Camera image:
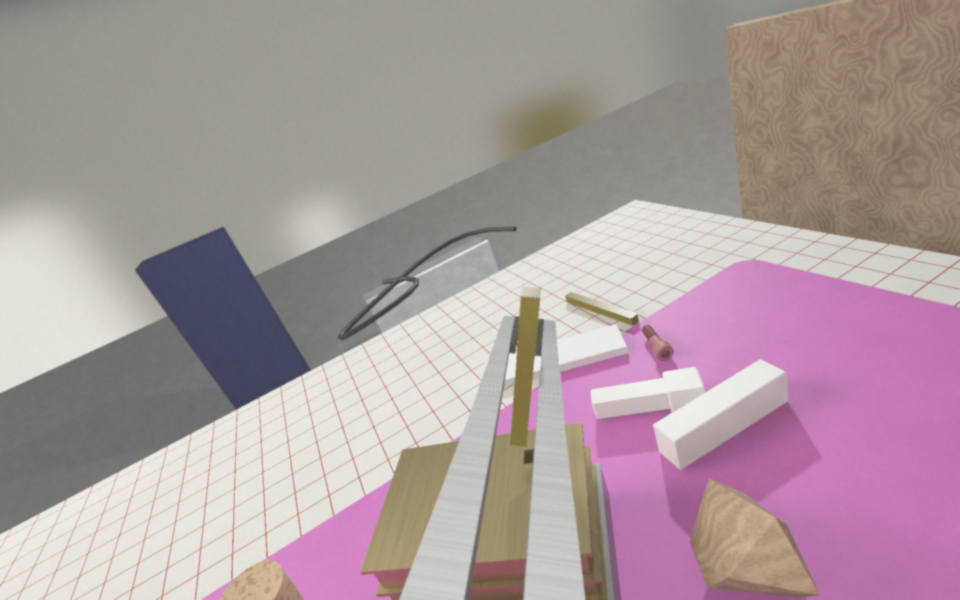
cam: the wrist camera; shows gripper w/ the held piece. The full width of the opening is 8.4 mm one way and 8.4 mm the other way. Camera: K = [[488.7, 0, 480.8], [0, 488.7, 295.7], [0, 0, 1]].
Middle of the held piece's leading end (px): (518, 439)
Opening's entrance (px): (532, 456)
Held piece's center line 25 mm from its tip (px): (522, 397)
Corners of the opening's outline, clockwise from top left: (524, 450), (541, 447), (541, 462), (523, 464)
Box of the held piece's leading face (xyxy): [509, 432, 527, 447]
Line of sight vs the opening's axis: 45°
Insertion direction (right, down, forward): [0.32, 0.84, 0.44]
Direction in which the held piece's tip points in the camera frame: [-0.02, 0.87, 0.50]
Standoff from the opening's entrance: 11.5 mm
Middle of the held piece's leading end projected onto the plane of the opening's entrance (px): (525, 457)
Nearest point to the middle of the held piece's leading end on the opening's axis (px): (525, 438)
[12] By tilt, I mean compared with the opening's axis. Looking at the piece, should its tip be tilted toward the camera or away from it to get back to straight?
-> toward
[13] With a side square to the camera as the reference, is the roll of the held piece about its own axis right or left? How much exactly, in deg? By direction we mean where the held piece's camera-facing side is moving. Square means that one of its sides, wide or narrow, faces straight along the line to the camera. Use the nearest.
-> 1° left
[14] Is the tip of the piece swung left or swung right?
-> It's swung left.
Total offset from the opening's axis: 3.1 mm
